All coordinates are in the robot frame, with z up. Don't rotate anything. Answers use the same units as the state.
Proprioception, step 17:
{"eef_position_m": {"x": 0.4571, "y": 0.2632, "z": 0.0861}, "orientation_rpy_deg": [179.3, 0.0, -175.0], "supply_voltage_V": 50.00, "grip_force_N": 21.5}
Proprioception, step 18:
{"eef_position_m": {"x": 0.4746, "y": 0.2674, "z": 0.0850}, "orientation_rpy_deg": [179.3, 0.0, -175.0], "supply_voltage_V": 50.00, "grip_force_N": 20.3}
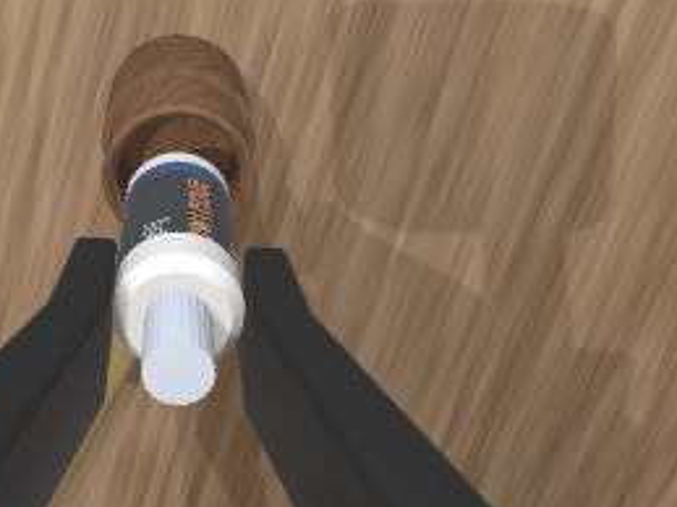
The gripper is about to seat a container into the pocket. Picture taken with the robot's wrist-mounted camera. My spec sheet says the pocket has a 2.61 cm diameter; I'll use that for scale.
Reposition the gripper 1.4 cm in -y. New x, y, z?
{"x": 0.4746, "y": 0.2534, "z": 0.0850}
